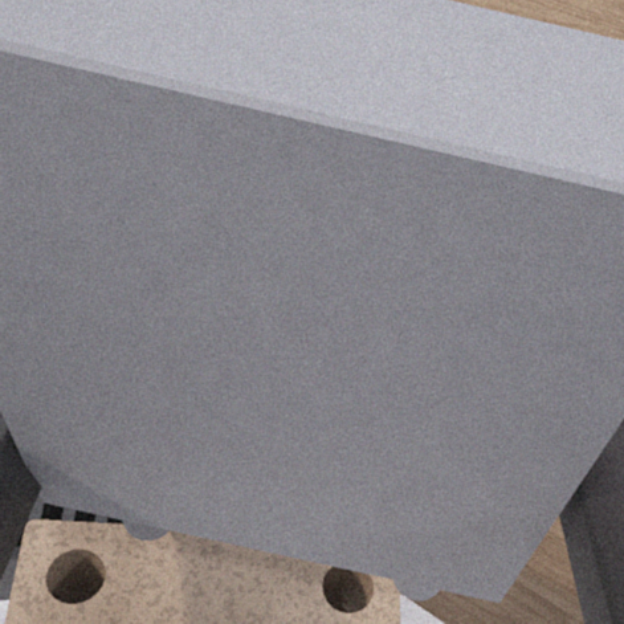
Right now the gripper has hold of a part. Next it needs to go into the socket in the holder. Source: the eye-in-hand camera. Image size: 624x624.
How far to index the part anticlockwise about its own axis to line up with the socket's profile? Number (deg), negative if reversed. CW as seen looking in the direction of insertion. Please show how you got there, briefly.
Across its tip, its midline runs from (126, 512) to (441, 582)
Matched to the socket, that would run from (117, 546) to (442, 548)
So it's rolled about 12° clockwise
=> +12
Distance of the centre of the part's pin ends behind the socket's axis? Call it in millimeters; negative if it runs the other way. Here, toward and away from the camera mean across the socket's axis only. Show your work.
Tip at (284, 547), socket at (216, 581)
Gap along the axis ≈ 6.9 mm
Pushed straight in, it lands at (276, 567)
Its miss has a component of 29.7 px away from the viewer
Scale that way ≈ 7.88 px/mm
Offset = 29.7 / 7.88 = 3.8 mm
=> +3.8
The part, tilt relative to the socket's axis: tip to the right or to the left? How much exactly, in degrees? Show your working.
Tip at (284, 547)
50 mm back along its center line: (300, 309)
If it were straight, that would be at (373, 311)
The difference has a component of 70.4 px to the left
At about 12.85 px/mm, that's 70.4 / 12.85 = 5.5 mm
Its tail end leans asin(5.5 / 50) = 6° that way, so its tip points to the right
=> 6° right
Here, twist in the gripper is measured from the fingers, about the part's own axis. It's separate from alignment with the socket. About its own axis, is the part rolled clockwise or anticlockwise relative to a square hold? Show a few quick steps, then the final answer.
Across its tip, its midline runs from (126, 512) to (441, 582)
Square in the fingers, that would run from (117, 546) to (442, 548)
So it's rolled about 12° clockwise
=> clockwise
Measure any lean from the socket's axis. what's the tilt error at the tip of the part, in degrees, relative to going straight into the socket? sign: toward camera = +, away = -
-2°
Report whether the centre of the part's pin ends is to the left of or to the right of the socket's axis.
right
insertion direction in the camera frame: [-0.26, 0.58, 0.77]
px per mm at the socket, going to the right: 8.1
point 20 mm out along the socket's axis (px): (232, 517)
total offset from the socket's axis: 7.6 mm
